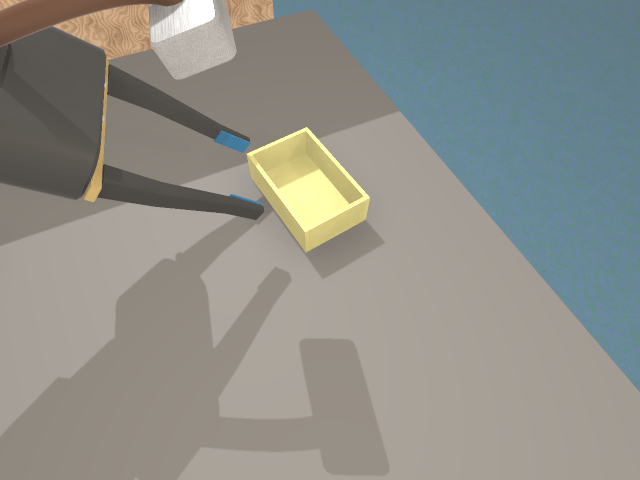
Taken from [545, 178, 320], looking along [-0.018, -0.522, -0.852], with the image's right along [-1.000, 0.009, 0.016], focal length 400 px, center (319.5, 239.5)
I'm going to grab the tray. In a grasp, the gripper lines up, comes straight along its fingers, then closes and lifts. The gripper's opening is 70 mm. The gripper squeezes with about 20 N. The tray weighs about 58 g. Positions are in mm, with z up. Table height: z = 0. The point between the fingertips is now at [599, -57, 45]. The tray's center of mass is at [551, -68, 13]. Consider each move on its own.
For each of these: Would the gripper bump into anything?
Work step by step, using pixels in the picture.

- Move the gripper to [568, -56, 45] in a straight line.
Path of the gripper's tip: [252, 176] to [287, 176]
Height above the table: 45 mm to 45 mm
Nothing is in the way.
Answer: No

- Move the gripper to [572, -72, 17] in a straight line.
Path of the gripper's tip: [252, 176] to [284, 183]
Height above the table: 45 mm to 17 mm
After 9 mm, a finger hits the tray at [249, 152].
Answer: Yes
